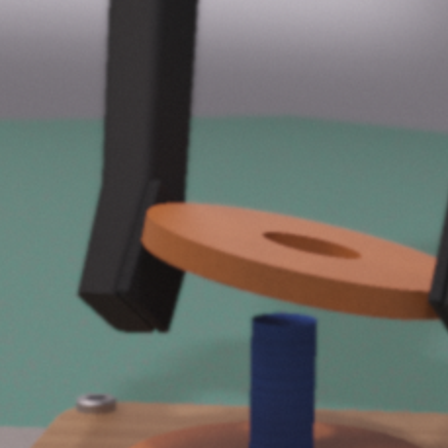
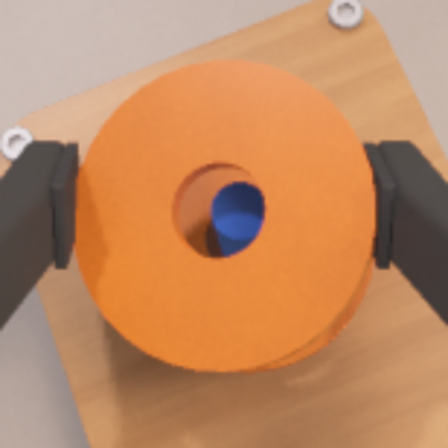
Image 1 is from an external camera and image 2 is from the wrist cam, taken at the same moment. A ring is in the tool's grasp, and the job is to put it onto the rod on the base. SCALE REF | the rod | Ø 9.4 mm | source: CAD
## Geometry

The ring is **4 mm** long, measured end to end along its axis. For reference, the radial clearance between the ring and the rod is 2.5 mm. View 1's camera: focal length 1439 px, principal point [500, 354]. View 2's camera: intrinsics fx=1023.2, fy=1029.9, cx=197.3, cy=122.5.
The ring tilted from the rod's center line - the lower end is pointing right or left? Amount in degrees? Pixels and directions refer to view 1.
Left, 10°
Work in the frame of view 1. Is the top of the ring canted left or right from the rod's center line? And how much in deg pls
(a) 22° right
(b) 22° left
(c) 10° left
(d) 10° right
d
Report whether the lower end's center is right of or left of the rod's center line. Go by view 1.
Right
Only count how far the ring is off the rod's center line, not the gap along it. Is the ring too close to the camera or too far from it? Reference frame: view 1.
Too far
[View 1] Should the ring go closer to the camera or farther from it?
Closer
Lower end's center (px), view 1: [305, 273]
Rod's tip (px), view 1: [284, 319]
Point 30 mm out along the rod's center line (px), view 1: [289, 108]
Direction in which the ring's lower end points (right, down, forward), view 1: [-0.24, 0.95, 0.20]
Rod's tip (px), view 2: [240, 210]
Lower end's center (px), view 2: [224, 214]
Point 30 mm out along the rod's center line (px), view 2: [230, 157]
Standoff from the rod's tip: 6.6 mm
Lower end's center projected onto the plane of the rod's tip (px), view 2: [226, 223]
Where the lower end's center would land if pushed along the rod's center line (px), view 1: [304, 318]
